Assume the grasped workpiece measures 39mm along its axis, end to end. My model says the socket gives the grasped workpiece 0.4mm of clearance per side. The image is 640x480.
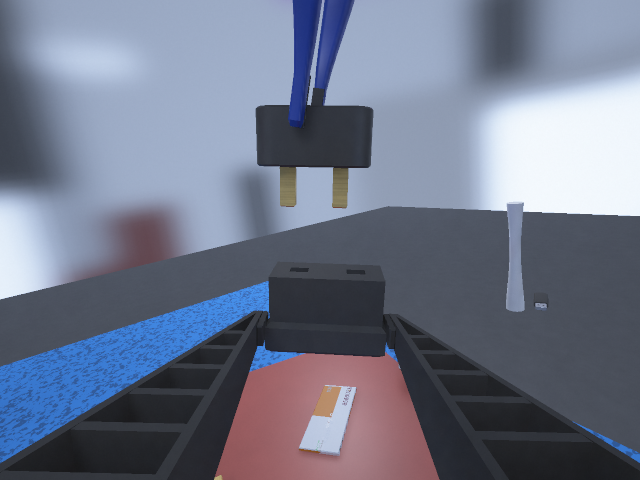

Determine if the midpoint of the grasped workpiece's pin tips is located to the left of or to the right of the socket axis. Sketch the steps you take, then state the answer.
Leading end at (313, 206), socket at (327, 270)
Gap along the axis ≈ 22.1 mm
Pushed straight in, it lands at (313, 256)
Its miss has a component of 14.5 px left
Scale that way ≈ 2.4 px/mm
Offset = 14.5 / 2.4 = 6.0 mm
Answer: Left

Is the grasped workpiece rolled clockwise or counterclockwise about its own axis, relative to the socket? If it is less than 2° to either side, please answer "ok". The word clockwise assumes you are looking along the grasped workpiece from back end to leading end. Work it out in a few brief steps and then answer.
Across its leading end, its midline runs from (281, 206) to (347, 207)
Matched to the socket, that would run from (281, 206) to (347, 207)
So it's rolled about 0°
Answer: ok

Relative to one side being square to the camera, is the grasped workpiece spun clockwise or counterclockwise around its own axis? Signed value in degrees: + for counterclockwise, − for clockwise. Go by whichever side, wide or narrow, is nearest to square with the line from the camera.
-5

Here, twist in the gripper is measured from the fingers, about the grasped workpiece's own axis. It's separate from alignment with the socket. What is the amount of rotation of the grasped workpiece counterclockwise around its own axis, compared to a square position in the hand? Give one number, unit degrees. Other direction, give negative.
8

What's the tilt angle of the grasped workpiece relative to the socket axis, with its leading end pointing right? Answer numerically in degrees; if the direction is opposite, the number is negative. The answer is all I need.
0

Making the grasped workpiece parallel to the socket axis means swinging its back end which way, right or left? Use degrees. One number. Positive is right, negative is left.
0

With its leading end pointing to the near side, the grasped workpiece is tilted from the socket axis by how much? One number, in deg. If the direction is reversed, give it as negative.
0

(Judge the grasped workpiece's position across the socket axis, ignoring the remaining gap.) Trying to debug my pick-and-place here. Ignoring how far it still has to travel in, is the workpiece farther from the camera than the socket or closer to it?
Farther

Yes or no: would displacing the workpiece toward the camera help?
Yes

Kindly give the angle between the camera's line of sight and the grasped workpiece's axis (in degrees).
81

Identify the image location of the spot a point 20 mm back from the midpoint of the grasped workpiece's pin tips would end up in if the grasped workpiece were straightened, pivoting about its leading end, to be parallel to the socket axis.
(314, 158)
